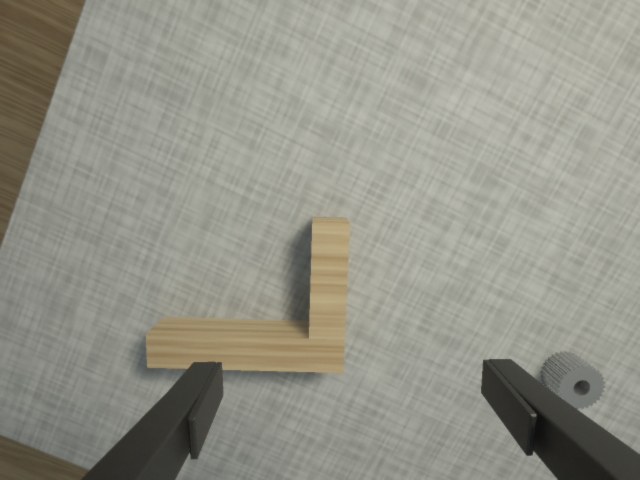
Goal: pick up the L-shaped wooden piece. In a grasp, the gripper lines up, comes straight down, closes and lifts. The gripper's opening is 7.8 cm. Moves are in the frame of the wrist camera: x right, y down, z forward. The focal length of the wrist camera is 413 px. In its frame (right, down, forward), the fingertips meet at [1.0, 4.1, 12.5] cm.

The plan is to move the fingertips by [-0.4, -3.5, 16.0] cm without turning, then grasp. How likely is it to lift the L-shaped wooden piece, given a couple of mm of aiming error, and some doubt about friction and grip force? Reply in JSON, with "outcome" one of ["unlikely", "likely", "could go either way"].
{"outcome": "likely"}
